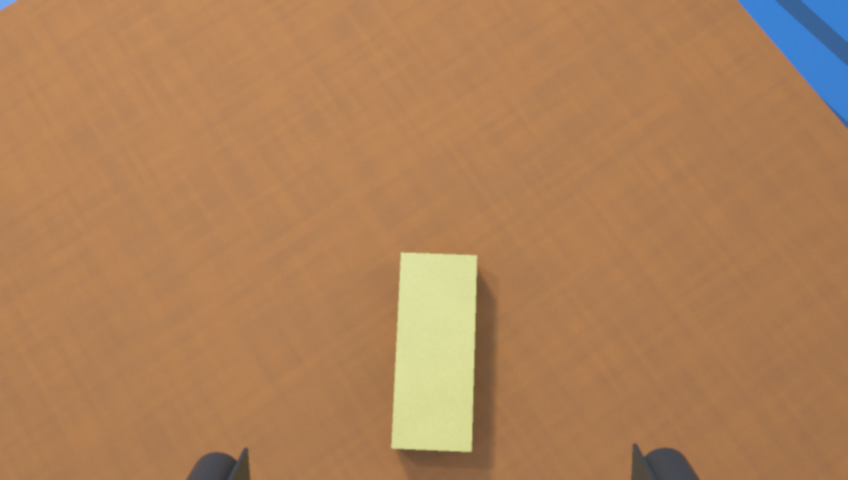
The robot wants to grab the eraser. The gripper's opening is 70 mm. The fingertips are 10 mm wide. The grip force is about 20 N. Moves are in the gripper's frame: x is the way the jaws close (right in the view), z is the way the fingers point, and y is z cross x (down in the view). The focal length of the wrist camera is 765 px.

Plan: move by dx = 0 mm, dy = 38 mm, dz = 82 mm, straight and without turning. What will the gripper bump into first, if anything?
Nothing

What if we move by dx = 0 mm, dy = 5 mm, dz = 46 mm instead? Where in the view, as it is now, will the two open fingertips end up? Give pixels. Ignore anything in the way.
(295, 393) and (582, 390)

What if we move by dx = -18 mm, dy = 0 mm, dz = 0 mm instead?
(152, 473) and (532, 469)
